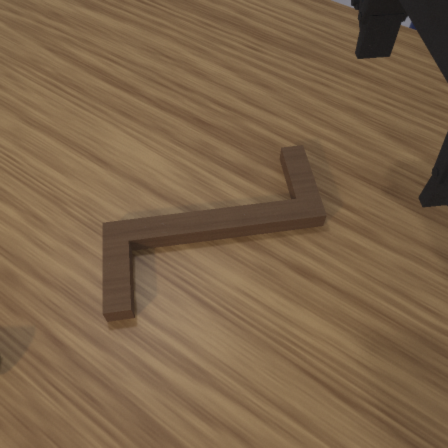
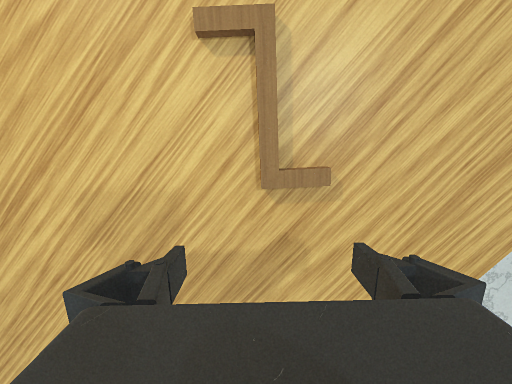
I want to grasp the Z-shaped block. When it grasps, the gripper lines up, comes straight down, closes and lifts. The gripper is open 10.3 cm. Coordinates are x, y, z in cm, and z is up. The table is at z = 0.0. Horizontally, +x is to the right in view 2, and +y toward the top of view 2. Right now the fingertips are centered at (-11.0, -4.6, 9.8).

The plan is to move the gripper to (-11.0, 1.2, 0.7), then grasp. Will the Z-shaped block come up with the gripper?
Yes

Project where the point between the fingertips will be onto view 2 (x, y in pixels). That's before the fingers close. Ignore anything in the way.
(263, 153)

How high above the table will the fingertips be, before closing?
0.7 cm

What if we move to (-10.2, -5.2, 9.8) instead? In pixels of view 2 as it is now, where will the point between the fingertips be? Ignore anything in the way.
(282, 266)

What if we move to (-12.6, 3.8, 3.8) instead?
(245, 122)

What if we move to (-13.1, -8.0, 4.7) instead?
(240, 263)

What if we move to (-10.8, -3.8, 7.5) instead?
(270, 230)
